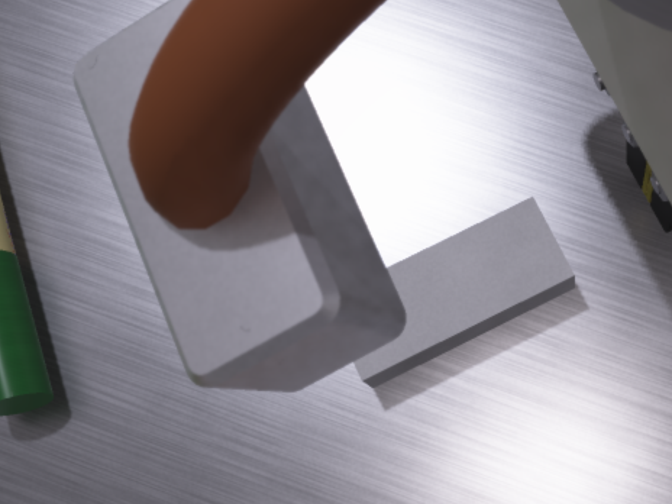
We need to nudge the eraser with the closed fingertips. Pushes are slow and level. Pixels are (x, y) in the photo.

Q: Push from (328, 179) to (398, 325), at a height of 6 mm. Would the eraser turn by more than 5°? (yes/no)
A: yes
